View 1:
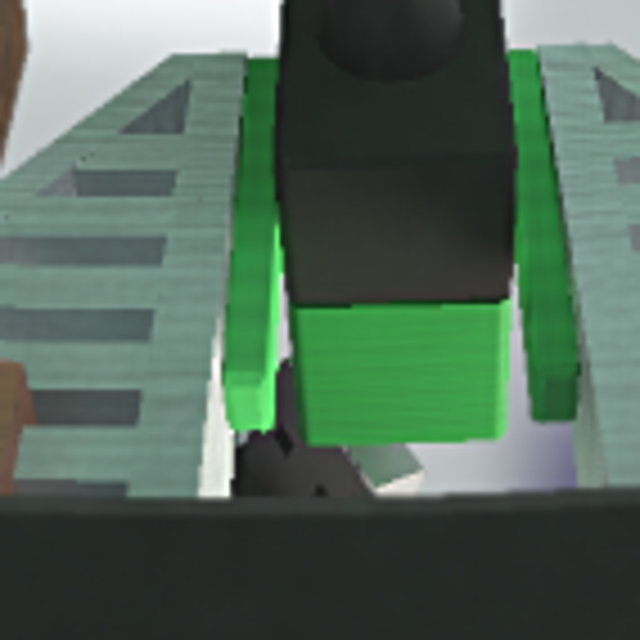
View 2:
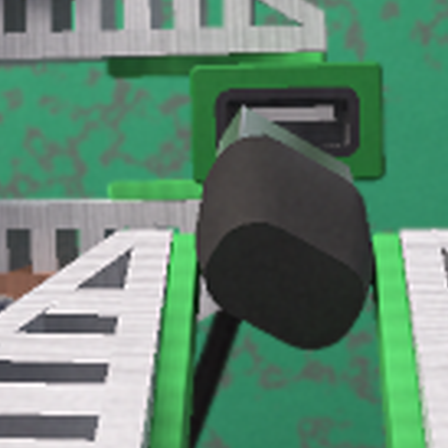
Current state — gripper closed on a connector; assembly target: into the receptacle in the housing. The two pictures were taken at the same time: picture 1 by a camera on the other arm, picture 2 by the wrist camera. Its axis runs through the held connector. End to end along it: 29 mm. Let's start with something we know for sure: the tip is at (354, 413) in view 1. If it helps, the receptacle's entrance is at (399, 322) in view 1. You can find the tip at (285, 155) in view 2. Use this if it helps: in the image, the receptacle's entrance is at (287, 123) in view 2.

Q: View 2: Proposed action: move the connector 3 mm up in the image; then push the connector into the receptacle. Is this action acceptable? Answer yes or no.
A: No. Tilt the connector's rear end 19 degrees up in the image, pivoting on its tip. Roll it 33 degrees counterclockwise, as seen from its rear end. Then make that move, and push it straight in.
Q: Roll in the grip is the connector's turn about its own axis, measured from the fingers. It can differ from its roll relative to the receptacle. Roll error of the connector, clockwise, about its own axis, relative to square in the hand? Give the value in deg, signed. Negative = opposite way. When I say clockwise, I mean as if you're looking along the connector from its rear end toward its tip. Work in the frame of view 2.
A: 31
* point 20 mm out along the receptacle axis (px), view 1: (404, 499)
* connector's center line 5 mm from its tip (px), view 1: (333, 454)
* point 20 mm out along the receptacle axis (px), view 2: (285, 119)
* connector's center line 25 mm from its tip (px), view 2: (285, 264)
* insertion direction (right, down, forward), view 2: [0.00, 0.05, 1.00]
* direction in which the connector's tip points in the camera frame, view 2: [-0.01, -0.28, 0.96]
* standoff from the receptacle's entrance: 9 mm
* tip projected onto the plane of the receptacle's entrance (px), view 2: (285, 154)
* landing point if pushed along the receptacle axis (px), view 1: (348, 327)
